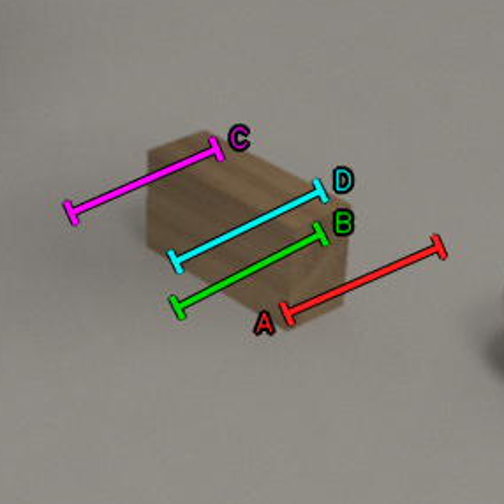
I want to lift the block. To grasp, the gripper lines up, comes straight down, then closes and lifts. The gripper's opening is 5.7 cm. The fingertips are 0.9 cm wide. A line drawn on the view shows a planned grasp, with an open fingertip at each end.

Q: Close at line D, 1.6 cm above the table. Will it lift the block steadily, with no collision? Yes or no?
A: Yes
